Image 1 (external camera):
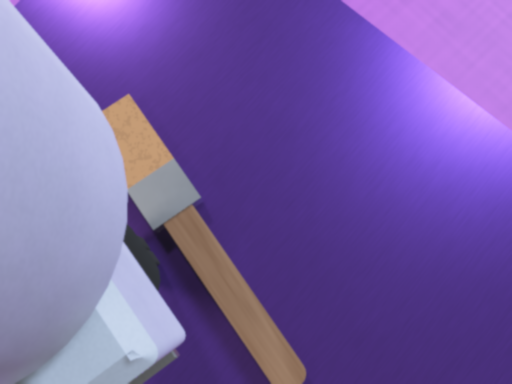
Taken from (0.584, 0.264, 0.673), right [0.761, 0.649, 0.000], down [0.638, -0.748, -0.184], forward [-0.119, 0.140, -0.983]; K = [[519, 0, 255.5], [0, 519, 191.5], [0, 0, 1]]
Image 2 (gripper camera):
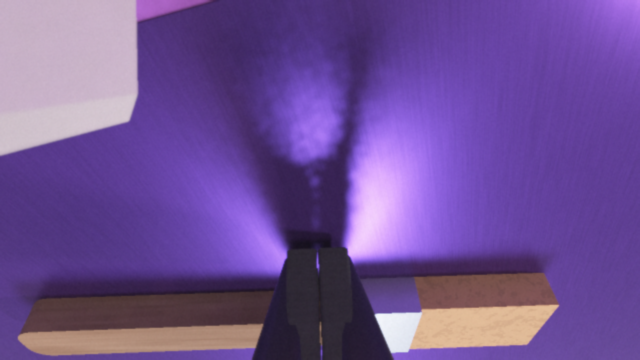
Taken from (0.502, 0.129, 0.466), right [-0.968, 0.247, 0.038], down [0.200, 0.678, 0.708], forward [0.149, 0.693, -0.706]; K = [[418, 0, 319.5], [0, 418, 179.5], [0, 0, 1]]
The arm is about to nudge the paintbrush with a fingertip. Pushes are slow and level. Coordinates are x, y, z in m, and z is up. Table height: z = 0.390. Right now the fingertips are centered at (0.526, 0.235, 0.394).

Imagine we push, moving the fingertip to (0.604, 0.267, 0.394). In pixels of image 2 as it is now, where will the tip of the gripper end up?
(144, 343)

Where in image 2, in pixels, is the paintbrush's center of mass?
(316, 318)

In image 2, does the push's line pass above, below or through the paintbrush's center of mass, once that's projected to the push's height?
Above it

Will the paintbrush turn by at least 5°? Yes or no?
Yes

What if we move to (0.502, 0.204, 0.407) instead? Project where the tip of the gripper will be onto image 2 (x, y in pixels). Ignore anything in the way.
(391, 220)

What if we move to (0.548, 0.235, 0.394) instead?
(250, 275)

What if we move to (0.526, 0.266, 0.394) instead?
(339, 311)

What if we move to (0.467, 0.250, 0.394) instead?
(517, 256)
